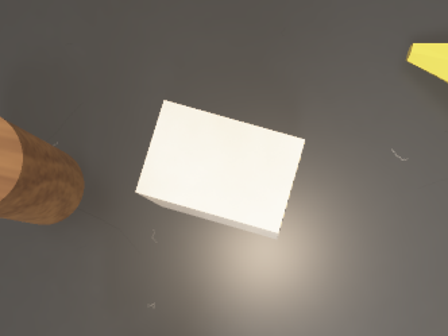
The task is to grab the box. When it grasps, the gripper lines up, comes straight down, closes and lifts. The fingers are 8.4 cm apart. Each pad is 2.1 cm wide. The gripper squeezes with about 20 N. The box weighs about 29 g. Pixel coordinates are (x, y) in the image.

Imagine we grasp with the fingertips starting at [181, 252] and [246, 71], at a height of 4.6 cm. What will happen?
The fingers miss it, and close on air.
